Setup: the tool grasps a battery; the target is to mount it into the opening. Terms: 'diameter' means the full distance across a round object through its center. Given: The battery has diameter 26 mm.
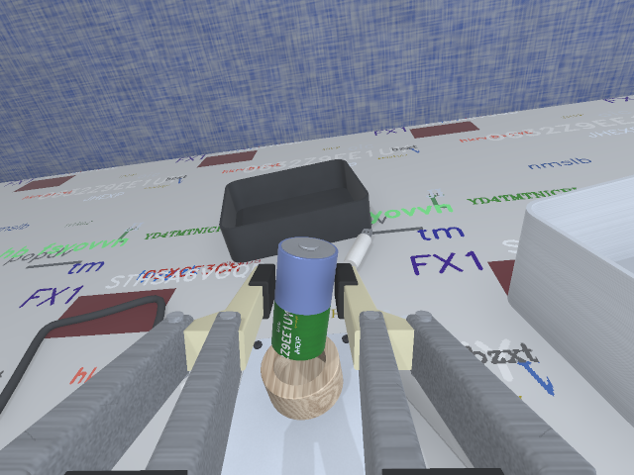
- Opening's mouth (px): (299, 360)
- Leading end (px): (298, 342)
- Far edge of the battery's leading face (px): (292, 326)
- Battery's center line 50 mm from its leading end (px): (308, 246)
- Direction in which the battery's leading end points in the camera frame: [-0.11, 0.93, 0.34]
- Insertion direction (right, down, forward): [0.16, 0.83, 0.54]
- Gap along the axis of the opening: 1.11 cm
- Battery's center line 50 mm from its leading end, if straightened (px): (275, 261)
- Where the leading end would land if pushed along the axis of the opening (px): (302, 357)
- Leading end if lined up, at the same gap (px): (295, 346)
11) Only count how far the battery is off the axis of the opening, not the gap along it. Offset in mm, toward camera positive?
-1.4 mm
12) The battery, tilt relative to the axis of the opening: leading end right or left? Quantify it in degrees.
Left, 18°
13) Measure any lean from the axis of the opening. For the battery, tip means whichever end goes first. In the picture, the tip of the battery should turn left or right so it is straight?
right
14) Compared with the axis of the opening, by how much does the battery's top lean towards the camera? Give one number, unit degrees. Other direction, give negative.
-9
